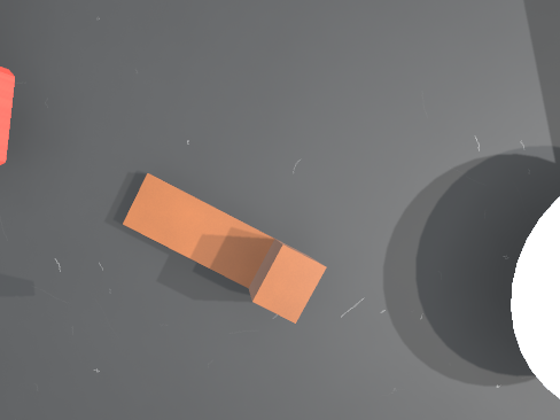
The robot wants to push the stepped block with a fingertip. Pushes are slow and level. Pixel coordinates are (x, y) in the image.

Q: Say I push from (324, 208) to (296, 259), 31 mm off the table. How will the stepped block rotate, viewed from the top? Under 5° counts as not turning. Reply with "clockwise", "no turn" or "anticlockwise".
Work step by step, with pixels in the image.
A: In the image, it goes mostly down.
The center of mass is at (245, 255). Projected to the push's height, it's at (246, 259).
The push's line passes right of the center of mass.
Pushing down, right of the center of mass, turns it clockwise.
Answer: clockwise
